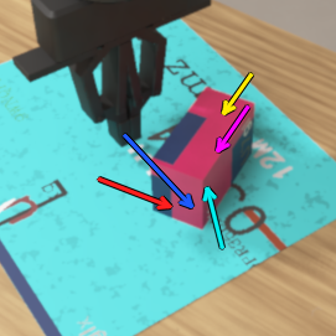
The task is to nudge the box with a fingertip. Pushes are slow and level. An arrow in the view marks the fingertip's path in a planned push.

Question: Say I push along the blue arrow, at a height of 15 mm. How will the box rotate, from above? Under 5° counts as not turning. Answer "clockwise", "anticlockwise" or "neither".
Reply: anticlockwise
